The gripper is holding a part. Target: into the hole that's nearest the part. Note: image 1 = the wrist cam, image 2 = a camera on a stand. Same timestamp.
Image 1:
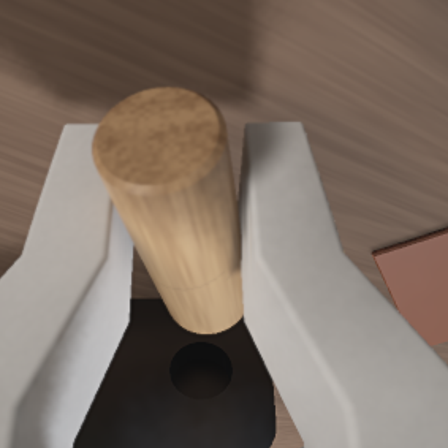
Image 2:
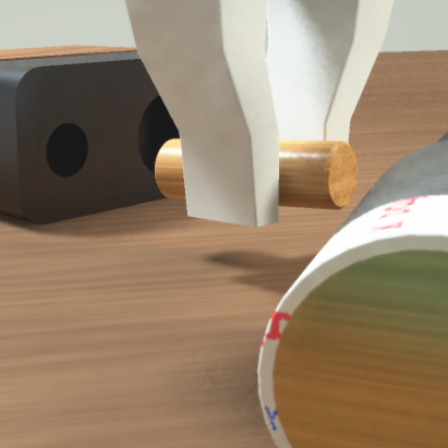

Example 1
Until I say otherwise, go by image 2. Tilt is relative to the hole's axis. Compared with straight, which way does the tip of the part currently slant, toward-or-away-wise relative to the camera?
Toward the camera
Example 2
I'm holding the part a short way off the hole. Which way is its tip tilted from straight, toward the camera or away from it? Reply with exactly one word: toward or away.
toward
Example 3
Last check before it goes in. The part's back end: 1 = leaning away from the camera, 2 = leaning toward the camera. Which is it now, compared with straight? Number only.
1
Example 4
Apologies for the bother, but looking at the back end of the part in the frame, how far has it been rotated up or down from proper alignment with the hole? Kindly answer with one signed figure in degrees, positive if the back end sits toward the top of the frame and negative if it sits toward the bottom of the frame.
+6°
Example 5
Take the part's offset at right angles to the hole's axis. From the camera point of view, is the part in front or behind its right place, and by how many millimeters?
In front, 1.4 mm
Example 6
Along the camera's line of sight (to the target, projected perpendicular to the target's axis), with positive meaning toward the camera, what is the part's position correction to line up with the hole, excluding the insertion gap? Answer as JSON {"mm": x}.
{"mm": -1.4}
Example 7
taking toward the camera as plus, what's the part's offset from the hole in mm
+1.4 mm
